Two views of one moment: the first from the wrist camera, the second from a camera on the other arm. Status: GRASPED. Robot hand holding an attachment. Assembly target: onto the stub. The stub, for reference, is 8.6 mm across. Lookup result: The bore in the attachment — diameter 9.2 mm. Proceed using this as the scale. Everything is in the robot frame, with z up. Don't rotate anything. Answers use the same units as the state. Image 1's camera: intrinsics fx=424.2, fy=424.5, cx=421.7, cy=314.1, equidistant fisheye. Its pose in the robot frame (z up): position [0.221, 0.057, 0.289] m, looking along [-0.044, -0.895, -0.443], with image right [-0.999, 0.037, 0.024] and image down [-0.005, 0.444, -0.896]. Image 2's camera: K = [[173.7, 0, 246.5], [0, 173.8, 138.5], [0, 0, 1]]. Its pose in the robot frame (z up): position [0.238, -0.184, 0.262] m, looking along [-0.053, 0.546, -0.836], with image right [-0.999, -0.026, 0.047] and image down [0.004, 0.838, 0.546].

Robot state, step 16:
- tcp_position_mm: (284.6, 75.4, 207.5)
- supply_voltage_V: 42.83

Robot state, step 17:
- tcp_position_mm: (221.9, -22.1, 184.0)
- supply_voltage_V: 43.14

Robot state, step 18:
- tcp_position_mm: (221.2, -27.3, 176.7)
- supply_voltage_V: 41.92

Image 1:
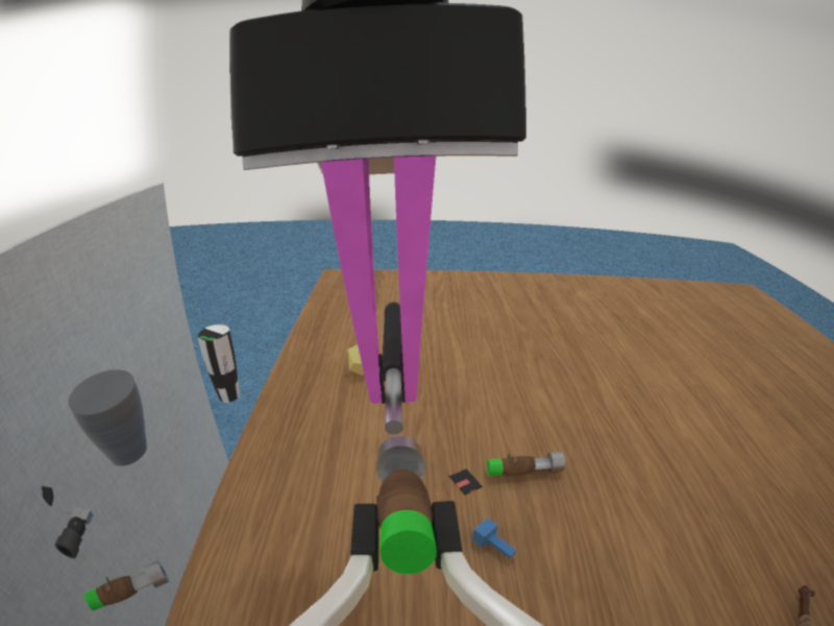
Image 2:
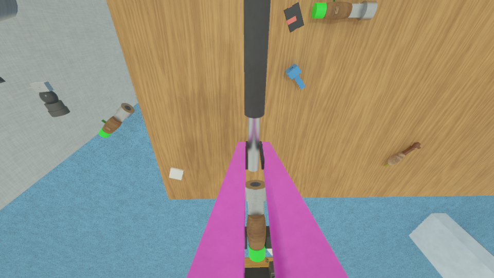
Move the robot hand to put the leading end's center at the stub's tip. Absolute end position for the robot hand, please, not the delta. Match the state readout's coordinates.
(224.0, -45.9, 176.8)

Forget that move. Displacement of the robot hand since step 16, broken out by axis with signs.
(-63.4, -102.7, -30.8)

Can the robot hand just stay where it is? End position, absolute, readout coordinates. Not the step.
(221.2, -27.3, 176.7)
